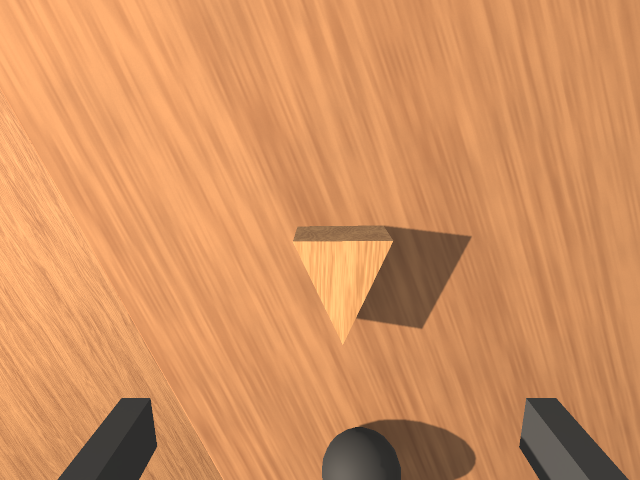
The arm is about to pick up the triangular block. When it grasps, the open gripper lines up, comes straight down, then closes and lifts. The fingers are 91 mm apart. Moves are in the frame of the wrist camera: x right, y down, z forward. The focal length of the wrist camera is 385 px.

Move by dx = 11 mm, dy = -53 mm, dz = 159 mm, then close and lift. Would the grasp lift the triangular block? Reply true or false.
true
